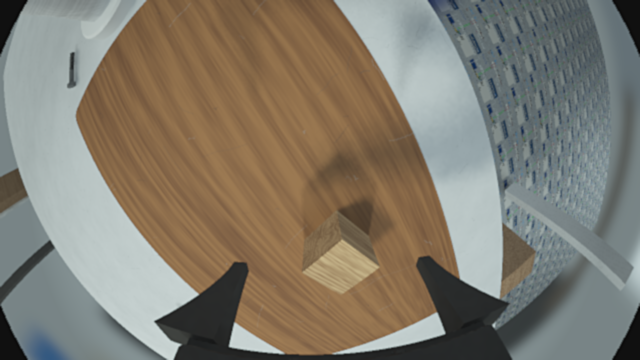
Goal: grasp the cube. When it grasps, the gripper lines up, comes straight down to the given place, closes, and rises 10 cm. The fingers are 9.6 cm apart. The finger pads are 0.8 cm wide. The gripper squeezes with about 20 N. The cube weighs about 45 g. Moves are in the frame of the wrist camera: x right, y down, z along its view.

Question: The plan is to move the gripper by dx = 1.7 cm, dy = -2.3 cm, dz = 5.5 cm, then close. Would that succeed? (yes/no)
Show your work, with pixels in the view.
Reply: Open fingertips: (289, 211) and (408, 208)
Their height above the table: 1.6 cm
Way in: clear.
Between the pads: nothing. They close 0.4 cm to the side of it.
Answer: no
